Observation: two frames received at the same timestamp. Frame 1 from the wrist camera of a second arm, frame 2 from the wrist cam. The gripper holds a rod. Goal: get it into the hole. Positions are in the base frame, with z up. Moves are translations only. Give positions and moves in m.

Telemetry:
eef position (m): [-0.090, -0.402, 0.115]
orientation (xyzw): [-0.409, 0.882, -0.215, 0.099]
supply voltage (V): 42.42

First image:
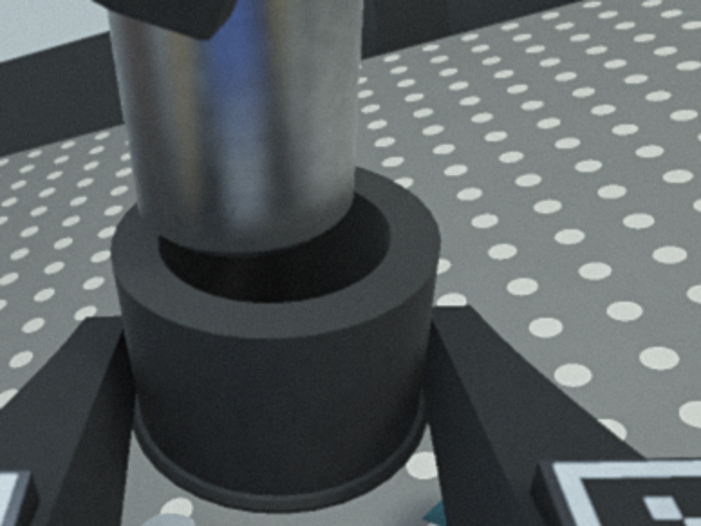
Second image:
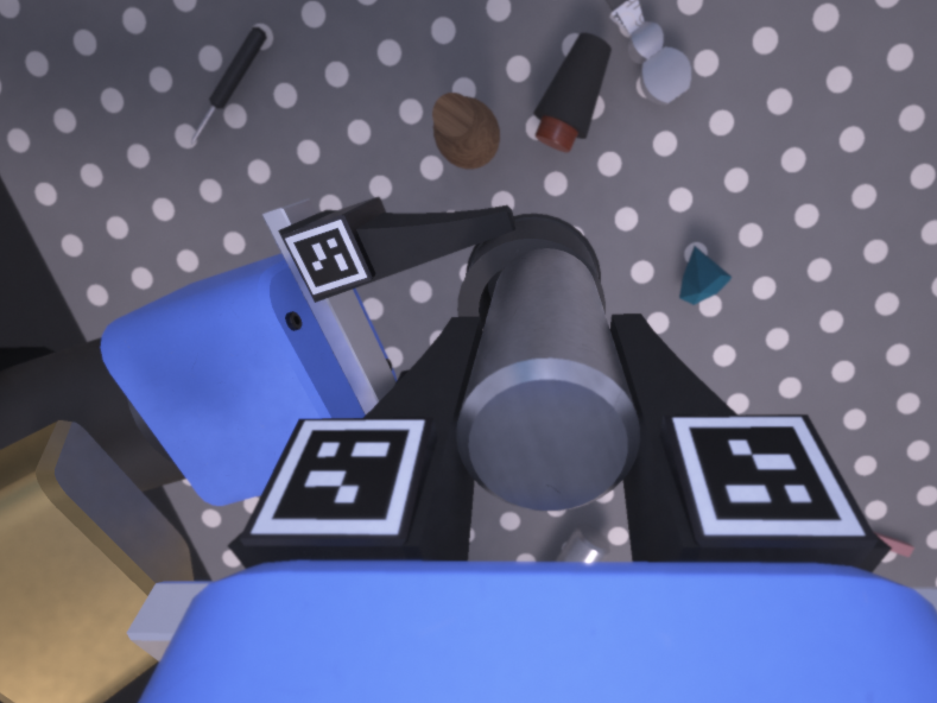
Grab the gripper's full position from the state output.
[-0.090, -0.402, 0.115]
